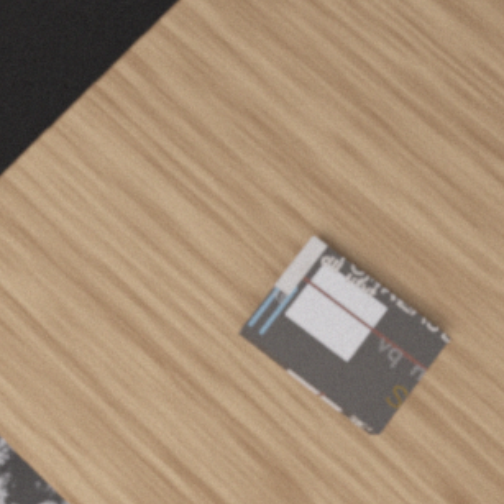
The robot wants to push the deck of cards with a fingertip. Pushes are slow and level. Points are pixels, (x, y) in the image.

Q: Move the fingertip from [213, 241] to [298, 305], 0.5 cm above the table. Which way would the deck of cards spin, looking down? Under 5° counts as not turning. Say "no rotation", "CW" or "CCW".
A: no rotation
